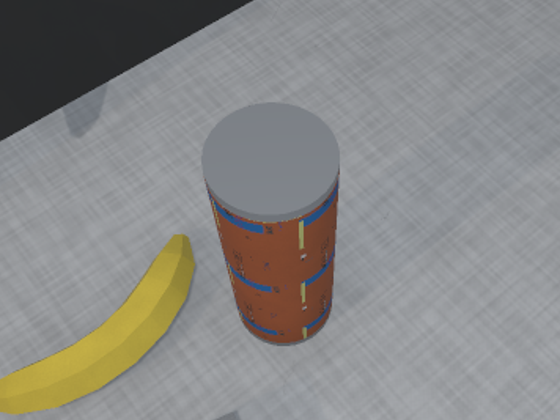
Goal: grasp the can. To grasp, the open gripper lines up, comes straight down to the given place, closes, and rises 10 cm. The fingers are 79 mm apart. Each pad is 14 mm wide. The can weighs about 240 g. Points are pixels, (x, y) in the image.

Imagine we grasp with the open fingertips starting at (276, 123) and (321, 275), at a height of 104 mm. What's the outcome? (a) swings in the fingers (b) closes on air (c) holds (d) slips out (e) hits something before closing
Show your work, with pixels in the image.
Way in: clear.
The fingers overlap it by 30 mm from their tips.
Width at the pads: 51 mm
Once gripped, the pads press on it about 5° from head-on.
Weight: about 240 g
Center of mass: (279, 243), 10 mm horizontally from the middle of where it's gripped
The pads can hold that.
Answer: c
